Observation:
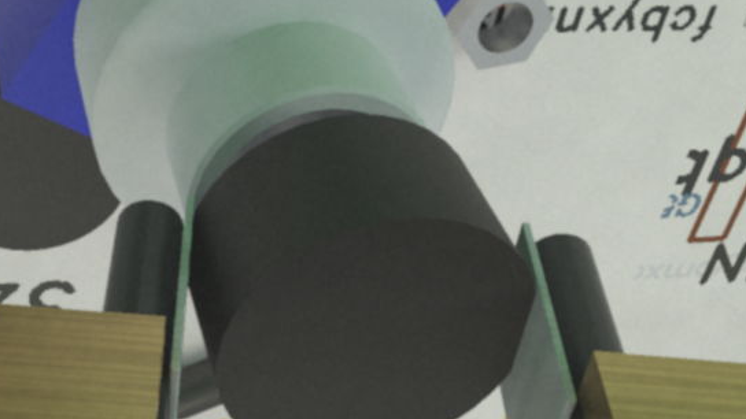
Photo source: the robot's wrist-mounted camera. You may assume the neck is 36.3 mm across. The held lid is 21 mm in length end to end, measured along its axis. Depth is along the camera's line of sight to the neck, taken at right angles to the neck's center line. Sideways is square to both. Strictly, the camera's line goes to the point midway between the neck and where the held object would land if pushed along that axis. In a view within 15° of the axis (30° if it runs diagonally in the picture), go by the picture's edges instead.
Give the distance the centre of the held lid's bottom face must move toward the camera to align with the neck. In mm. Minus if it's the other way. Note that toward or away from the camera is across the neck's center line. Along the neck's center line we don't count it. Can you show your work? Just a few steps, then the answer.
Leading end at [330, 238], neck at [315, 198]
Gap along the axis ≈ 8.8 mm
Pushed straight on, it lands at [312, 198]
Its miss has a component of 0.9 px toward the camera
Scale that way ≈ 5.33 px/mm
Offset = 0.9 / 5.33 = 0.2 mm
Final answer: -0.2

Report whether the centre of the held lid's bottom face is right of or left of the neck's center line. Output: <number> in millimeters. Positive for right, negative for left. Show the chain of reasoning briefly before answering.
Leading end at [330, 238], neck at [315, 198]
Gap along the axis ≈ 8.8 mm
Pushed straight on, it lands at [312, 198]
Its miss has a component of 2.3 px left
Scale that way ≈ 7.19 px/mm
Offset = 2.3 / 7.19 = 0.3 mm
Final answer: -0.3

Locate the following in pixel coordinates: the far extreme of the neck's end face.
[349, 277]

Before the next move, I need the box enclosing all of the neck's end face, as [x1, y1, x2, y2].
[193, 93, 434, 290]

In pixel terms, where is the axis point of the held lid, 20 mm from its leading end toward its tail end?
[375, 341]

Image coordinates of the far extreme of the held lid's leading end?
[370, 330]

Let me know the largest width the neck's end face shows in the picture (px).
250 px

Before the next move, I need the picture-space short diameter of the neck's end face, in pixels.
185 px

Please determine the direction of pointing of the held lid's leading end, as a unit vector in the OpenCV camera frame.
[-0.20, -0.64, 0.74]

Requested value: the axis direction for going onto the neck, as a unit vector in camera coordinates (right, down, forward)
[-0.20, -0.64, 0.74]

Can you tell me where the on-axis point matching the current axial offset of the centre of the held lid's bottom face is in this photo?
[332, 238]

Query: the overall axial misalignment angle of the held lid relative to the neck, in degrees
0 deg
